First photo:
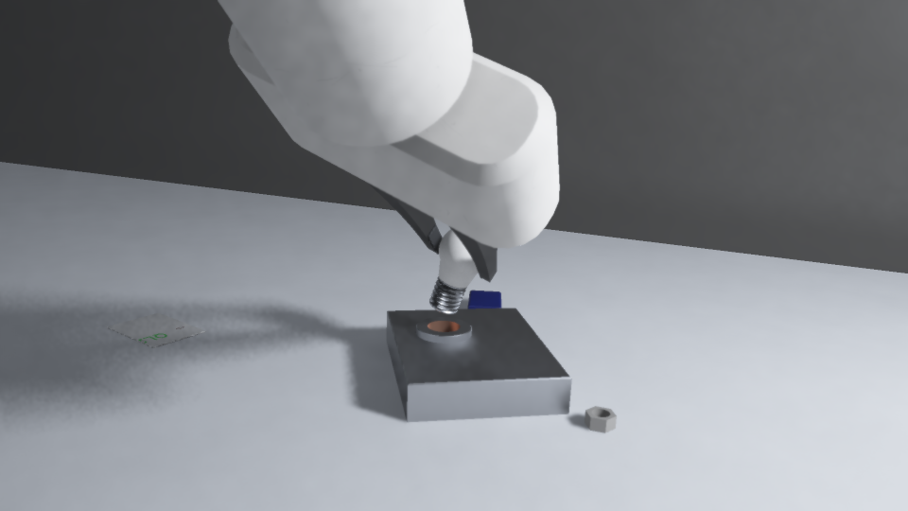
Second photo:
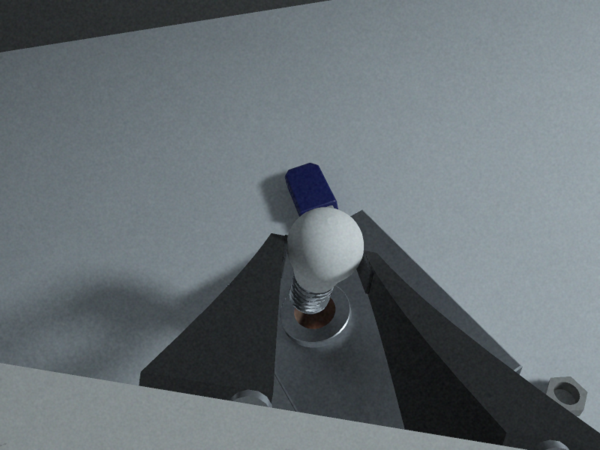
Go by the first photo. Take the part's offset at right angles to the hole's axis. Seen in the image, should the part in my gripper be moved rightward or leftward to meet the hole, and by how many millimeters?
Rightward, 1.0 mm
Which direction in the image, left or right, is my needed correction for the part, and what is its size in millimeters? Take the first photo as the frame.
Right, 1.0 mm
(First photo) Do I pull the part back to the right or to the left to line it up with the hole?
right
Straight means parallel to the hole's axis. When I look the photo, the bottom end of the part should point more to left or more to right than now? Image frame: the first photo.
right
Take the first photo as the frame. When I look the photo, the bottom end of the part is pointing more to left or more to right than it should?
left
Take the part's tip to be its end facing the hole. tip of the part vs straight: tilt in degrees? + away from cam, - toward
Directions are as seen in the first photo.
+8.8°
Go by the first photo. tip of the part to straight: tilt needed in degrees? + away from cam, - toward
-8.8°
